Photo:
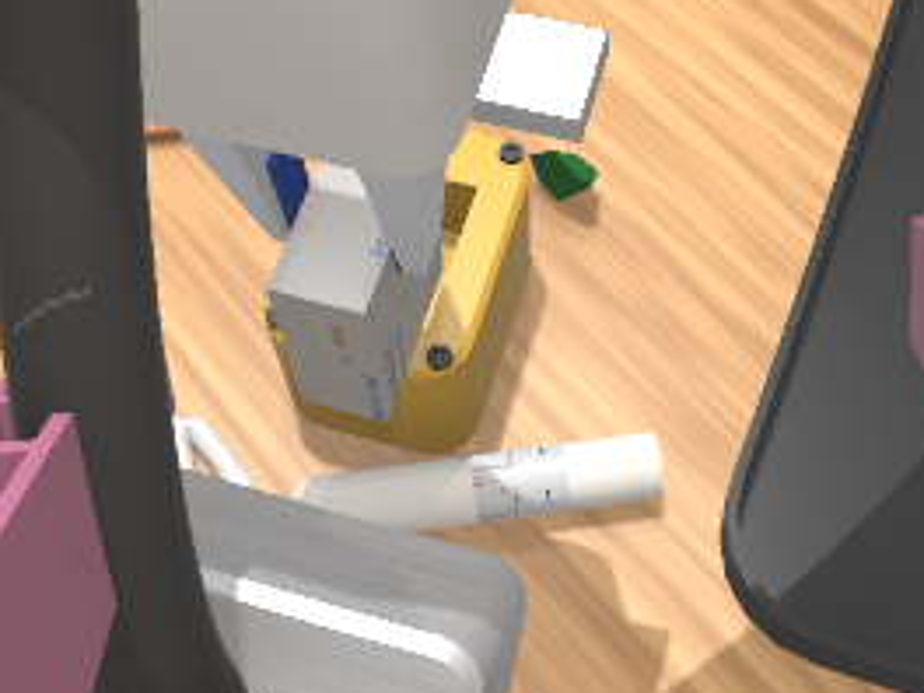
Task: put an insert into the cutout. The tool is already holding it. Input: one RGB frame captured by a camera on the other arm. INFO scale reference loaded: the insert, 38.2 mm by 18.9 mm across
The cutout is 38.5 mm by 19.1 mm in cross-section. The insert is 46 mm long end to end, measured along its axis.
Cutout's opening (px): (412, 246)
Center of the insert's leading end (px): (374, 332)
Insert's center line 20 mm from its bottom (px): (364, 285)
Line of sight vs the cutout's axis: 32 degrees
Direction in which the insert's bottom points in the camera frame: [0.01, 0.55, 0.83]
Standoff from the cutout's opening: 5.0 mm
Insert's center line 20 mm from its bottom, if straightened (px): (364, 284)
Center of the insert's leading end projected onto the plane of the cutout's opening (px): (376, 343)

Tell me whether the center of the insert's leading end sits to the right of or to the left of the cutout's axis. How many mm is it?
11.4 mm left

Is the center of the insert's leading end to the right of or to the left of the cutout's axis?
Left

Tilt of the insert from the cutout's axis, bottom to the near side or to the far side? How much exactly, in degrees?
1 degree to the far side

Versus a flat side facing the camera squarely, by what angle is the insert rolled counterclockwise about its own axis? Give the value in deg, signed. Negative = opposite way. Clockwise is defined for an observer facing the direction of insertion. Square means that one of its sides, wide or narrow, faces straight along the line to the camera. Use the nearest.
-29

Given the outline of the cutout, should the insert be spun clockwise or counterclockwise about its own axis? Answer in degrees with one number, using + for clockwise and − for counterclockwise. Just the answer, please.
0

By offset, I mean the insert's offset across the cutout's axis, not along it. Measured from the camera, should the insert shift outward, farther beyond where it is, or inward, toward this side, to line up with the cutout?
Outward
